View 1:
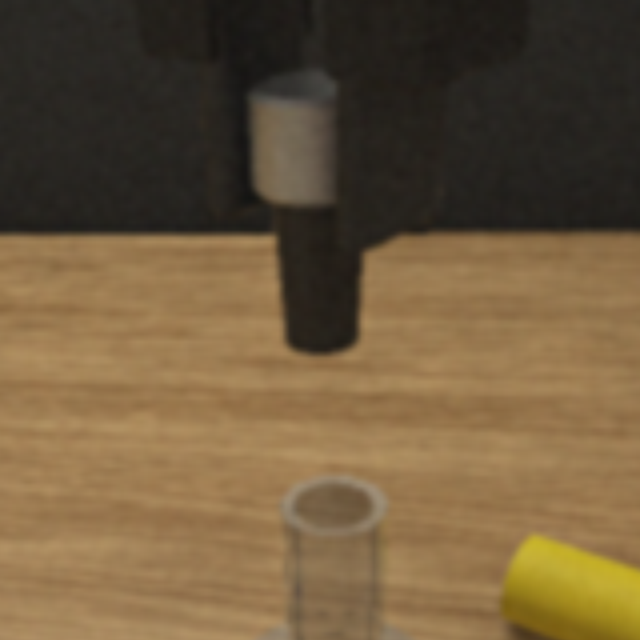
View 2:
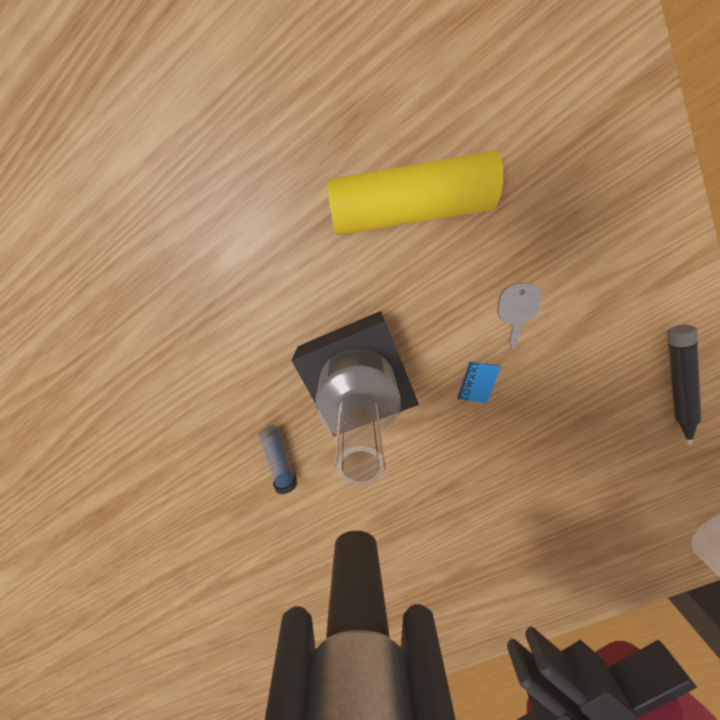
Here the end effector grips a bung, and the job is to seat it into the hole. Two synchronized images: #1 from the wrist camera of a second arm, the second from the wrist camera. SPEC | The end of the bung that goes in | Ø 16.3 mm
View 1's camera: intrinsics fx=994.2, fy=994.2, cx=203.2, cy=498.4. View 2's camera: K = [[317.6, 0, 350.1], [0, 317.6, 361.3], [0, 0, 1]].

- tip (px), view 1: (321, 339)
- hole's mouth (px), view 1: (333, 504)
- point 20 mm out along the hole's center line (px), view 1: (332, 422)
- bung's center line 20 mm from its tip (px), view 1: (320, 237)
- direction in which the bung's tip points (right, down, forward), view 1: [0.08, 0.82, 0.57]
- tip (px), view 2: (355, 545)
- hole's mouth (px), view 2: (360, 466)
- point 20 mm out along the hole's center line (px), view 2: (361, 503)
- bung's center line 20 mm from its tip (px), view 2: (357, 612)
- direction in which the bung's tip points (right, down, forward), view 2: [0.00, -0.40, 0.92]
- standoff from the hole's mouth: 37.5 mm
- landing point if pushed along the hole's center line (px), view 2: (354, 466)
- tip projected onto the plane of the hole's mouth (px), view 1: (324, 500)
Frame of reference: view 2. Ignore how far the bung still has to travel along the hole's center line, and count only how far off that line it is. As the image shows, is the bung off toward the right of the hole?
No
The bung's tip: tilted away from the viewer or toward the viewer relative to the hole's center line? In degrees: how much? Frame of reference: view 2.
0°
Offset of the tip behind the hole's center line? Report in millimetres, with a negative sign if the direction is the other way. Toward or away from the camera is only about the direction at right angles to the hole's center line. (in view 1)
+1.8
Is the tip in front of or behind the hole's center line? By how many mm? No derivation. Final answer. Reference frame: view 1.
1.8 mm behind
